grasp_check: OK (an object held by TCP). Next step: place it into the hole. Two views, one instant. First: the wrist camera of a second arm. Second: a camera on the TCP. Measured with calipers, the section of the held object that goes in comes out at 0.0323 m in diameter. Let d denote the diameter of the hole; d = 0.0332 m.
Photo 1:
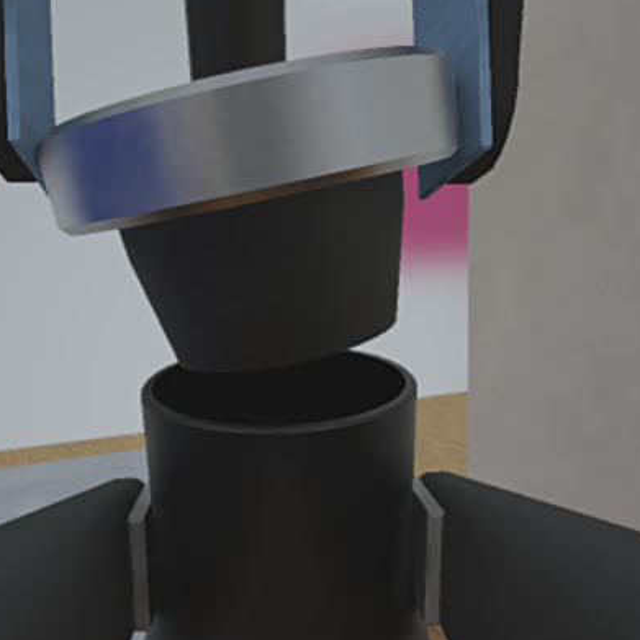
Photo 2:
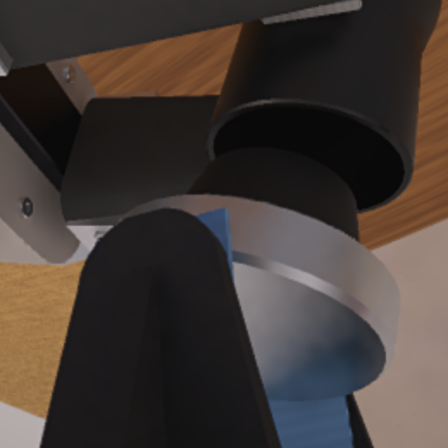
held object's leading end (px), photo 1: (286, 335)
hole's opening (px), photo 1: (278, 379)
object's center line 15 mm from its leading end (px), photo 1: (261, 211)
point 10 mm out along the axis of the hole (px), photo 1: (276, 304)
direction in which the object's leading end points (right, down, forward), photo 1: [0.20, 0.93, 0.31]
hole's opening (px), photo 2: (307, 166)
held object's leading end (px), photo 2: (276, 202)
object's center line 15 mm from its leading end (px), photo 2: (255, 274)
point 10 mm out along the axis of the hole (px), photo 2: (296, 216)
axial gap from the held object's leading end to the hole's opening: 0.70 cm
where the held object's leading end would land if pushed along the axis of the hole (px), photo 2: (284, 168)
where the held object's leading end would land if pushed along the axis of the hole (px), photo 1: (287, 389)
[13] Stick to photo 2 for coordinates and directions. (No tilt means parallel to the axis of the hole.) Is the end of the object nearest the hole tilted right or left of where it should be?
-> right
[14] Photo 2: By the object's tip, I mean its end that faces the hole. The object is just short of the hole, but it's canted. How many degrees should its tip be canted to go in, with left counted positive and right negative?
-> +2°
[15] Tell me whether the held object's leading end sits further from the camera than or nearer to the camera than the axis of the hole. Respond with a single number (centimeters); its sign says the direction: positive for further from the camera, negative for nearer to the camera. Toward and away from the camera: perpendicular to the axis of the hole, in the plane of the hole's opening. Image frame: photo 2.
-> 0.24
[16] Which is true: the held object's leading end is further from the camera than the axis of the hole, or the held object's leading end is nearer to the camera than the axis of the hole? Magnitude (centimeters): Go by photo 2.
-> 0.24 cm further
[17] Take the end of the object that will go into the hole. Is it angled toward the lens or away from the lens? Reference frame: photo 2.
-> Away from the lens
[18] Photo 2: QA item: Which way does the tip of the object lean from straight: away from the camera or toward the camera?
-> The tip leans 9° away from the camera.
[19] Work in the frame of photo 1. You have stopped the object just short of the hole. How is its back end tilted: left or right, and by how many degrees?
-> Left, 10°
